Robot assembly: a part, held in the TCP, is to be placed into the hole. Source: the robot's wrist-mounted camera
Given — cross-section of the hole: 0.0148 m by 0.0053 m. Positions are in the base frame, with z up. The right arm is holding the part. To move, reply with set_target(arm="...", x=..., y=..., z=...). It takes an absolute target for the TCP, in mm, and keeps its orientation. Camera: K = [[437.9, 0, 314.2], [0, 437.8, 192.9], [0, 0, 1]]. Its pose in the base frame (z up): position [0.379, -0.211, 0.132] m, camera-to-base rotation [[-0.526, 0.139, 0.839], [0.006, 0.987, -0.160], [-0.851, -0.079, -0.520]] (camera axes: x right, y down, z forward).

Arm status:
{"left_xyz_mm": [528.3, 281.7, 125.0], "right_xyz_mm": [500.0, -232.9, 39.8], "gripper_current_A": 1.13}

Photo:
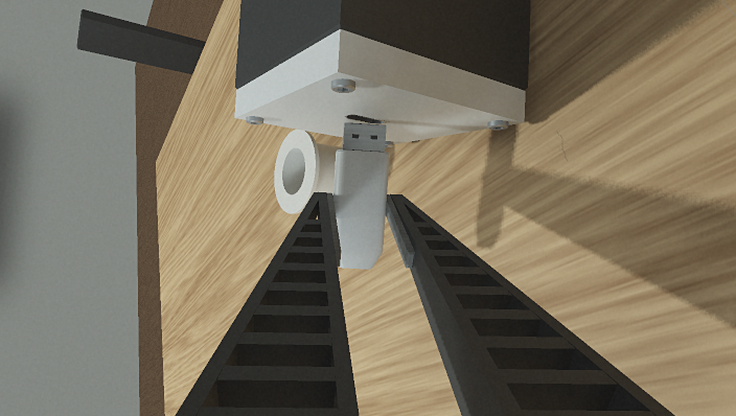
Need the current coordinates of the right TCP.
[500.0, -232.9, 39.8]
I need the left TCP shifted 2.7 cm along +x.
set_target(arm="left", x=555.3, y=281.7, z=125.0)
